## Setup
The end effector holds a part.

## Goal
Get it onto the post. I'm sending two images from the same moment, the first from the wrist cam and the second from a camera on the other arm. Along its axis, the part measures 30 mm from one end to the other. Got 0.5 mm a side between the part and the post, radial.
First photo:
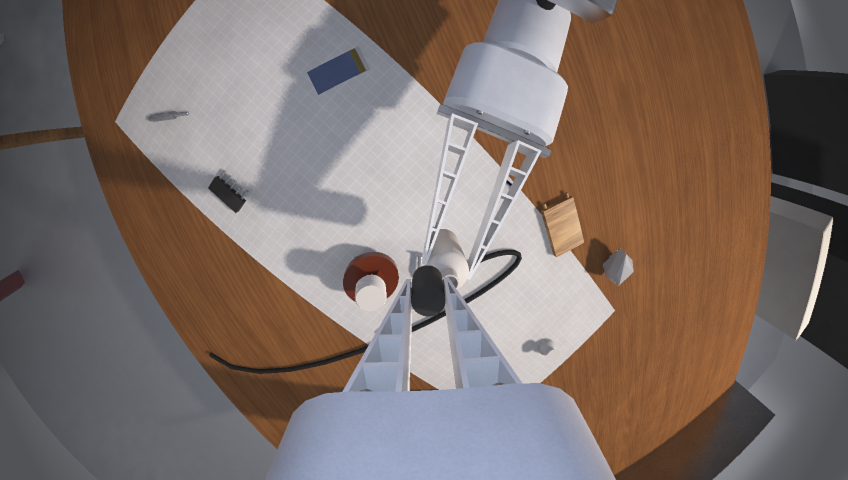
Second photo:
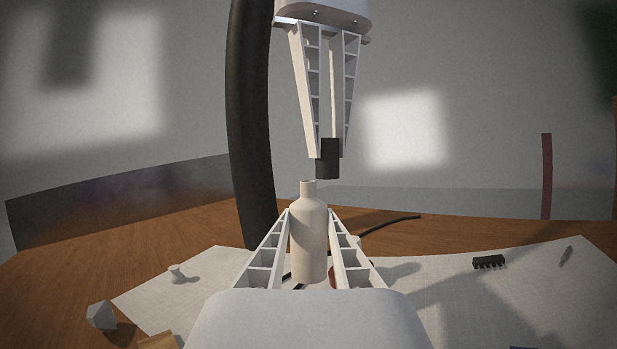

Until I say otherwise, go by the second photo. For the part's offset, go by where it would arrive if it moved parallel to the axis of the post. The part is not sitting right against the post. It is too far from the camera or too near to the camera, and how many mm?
Too far from the camera, by 1.3 mm.
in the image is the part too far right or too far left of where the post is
too far right
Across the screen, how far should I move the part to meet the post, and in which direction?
14.6 mm to the left
